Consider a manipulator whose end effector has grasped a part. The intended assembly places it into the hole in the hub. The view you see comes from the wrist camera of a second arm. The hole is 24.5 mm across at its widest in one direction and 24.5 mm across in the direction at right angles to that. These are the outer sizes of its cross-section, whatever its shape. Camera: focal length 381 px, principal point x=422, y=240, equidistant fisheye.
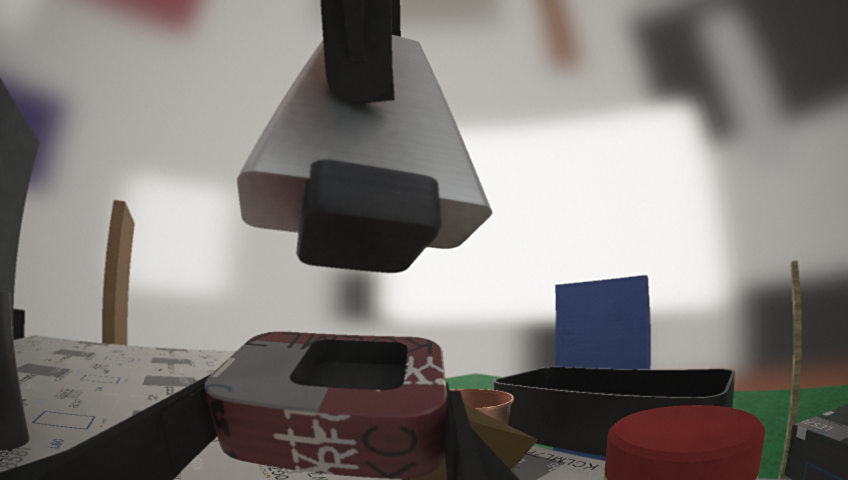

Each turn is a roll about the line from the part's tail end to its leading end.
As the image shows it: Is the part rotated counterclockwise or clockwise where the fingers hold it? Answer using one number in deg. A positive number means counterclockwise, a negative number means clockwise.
-22
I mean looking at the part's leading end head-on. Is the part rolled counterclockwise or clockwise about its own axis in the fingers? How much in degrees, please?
clockwise, 22°
